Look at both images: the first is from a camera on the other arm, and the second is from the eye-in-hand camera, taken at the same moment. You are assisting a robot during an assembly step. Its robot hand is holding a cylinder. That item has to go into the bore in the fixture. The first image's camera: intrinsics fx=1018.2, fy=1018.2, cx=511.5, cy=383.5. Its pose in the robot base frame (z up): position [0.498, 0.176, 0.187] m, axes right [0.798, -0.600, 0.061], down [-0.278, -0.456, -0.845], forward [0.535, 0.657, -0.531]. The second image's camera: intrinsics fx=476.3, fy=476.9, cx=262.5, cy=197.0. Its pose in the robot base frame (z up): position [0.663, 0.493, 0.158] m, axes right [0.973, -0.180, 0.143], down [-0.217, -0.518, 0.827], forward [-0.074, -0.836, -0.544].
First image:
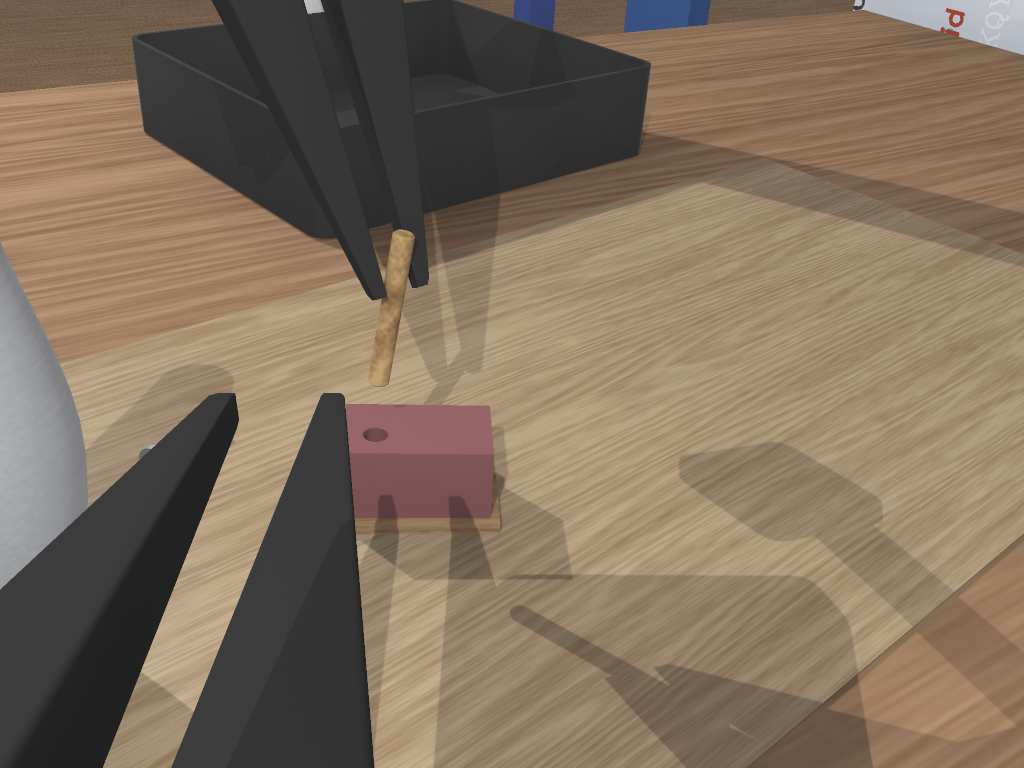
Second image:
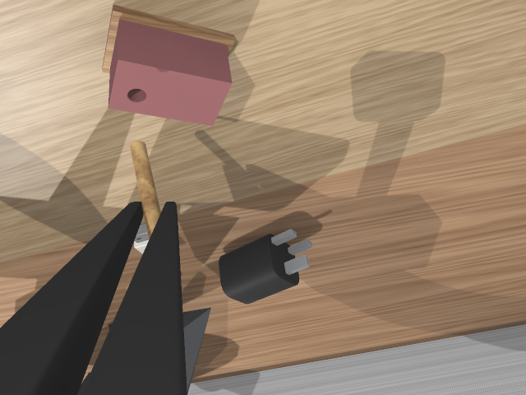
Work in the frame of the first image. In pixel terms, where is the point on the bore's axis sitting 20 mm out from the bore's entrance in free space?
[375, 371]
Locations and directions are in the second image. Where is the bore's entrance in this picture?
[137, 95]
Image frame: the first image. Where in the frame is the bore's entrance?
[375, 434]
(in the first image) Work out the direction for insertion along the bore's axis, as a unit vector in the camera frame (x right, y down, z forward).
[-0.06, 0.85, 0.53]
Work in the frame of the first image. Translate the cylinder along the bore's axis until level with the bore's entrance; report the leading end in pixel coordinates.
[378, 443]
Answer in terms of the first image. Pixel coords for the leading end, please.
[378, 382]
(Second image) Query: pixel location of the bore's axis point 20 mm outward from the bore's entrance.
[137, 137]
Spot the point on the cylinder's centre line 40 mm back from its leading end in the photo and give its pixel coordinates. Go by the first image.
[402, 240]
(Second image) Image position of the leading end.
[137, 144]
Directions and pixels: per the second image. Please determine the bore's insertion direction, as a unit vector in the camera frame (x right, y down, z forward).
[-0.14, -0.83, 0.54]
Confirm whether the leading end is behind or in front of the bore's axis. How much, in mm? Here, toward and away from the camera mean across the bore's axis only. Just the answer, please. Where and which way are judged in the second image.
Behind, 5 mm
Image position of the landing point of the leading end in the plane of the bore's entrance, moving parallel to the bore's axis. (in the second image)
[137, 105]
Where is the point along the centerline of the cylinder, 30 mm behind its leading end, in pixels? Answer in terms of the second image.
[152, 216]
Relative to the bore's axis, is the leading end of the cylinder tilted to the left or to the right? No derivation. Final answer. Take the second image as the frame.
Left
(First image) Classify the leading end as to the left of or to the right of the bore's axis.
Right
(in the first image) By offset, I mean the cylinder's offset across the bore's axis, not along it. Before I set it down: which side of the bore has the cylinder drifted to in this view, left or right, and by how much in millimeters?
Right, 1 millimeter
